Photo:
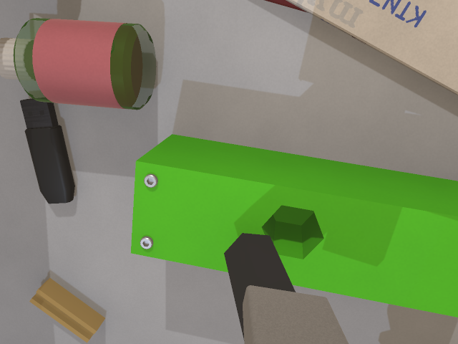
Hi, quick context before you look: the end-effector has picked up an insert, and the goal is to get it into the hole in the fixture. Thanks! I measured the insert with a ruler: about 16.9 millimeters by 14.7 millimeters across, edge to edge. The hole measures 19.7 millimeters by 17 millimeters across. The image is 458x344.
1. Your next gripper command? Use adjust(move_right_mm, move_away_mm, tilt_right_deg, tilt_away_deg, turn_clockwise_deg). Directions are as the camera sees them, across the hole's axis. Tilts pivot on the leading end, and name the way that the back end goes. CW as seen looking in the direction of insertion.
adjust(12.1, -5.3, -17, -3, -3)
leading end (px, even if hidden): (250, 254)
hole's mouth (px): (292, 232)
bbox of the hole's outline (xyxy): [262, 205, 322, 258]
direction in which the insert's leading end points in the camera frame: [-0.14, -0.36, 0.92]
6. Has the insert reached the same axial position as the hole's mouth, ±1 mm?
no
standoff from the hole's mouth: 7.0 mm
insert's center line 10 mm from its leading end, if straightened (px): (247, 271)
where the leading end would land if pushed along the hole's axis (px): (252, 243)
